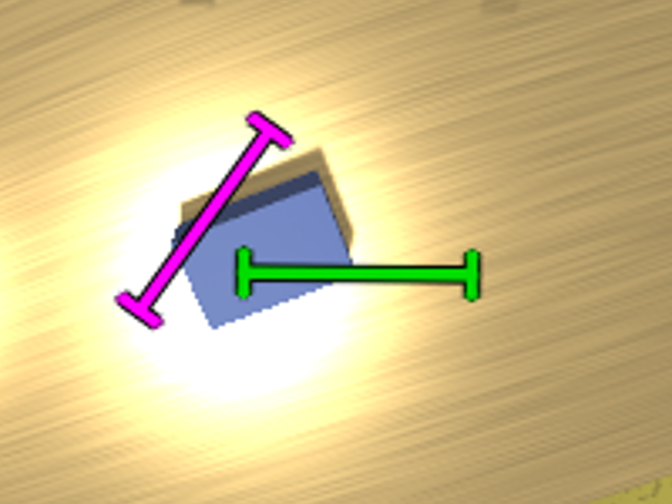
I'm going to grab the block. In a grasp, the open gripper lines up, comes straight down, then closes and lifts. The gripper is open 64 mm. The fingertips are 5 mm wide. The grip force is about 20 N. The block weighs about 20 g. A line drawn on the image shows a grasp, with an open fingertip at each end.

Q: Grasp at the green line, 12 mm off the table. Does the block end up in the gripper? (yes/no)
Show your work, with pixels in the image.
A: Open fingertips: (243, 272) and (472, 275)
Way in: a finger hits the block at (239, 288).
Answer: no
